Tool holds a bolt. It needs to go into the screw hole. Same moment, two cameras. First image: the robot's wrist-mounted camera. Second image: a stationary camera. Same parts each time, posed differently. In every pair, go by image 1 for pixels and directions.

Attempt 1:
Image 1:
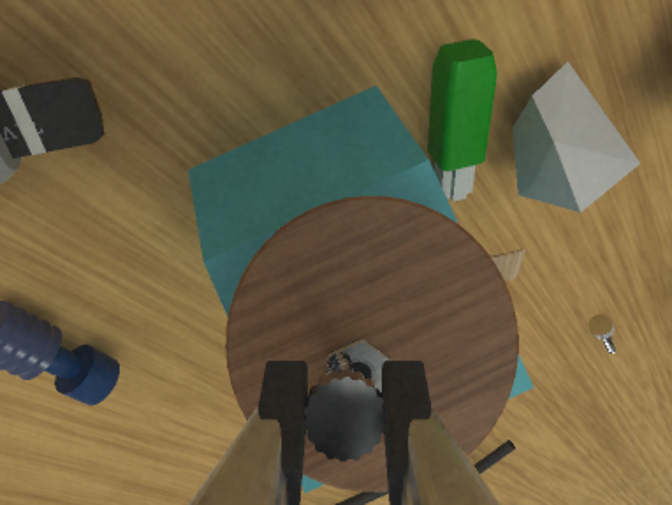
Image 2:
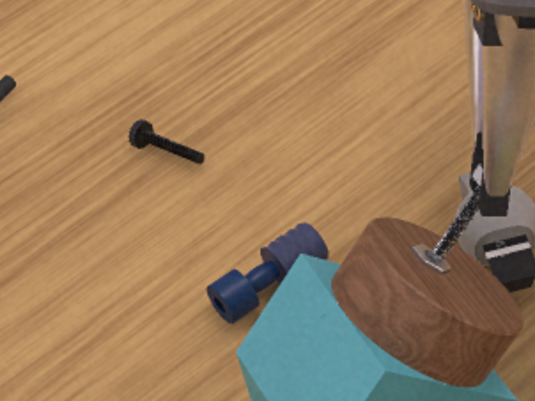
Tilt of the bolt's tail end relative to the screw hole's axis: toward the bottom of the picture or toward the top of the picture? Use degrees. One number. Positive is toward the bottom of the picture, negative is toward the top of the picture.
0
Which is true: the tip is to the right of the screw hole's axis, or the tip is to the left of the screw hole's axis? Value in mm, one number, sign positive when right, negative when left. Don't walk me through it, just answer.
-3.8
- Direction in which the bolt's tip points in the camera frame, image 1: [-0.03, 0.05, 1.00]

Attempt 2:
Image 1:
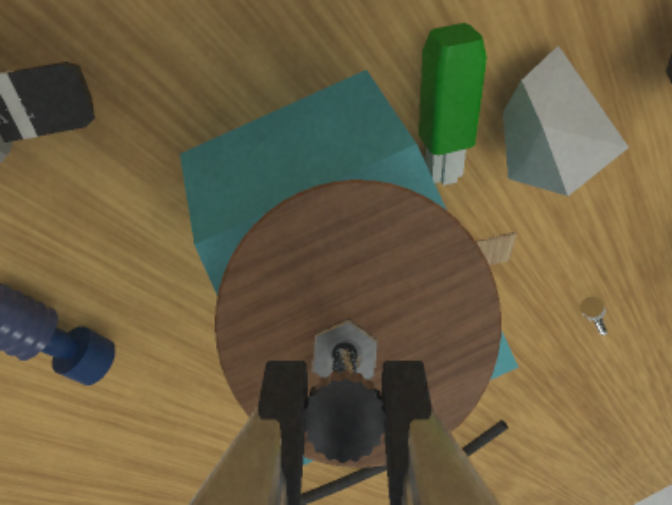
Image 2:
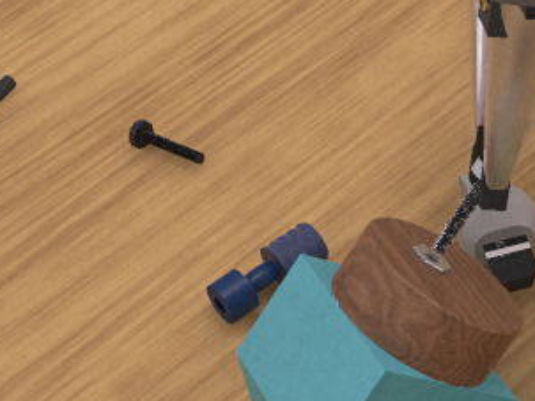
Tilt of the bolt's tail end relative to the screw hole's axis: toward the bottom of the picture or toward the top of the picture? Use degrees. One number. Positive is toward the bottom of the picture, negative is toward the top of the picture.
0
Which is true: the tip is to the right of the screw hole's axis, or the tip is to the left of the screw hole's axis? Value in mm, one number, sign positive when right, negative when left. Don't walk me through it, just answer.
0.0
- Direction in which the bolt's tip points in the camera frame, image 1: [0.00, 0.02, 1.00]

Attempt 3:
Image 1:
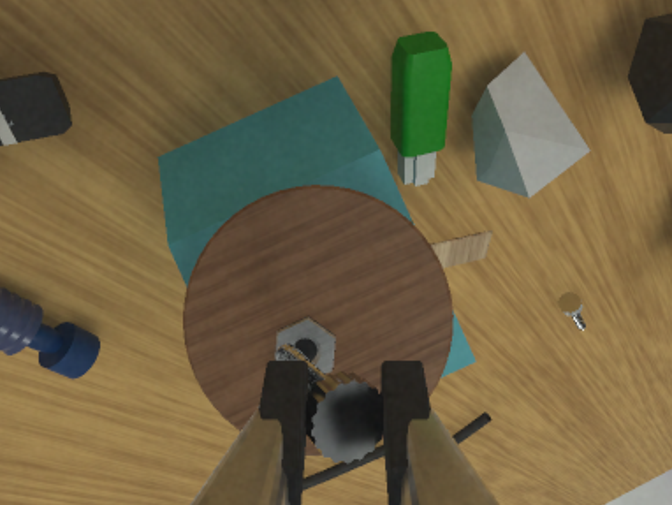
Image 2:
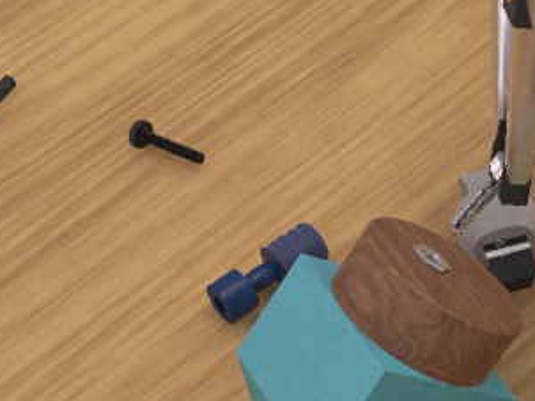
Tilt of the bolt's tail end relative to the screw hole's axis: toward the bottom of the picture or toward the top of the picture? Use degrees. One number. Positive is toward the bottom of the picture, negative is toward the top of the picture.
+2
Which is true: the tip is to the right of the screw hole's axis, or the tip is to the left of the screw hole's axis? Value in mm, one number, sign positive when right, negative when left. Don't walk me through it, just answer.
-2.9
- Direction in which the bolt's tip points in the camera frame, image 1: [-0.37, -0.03, 0.93]
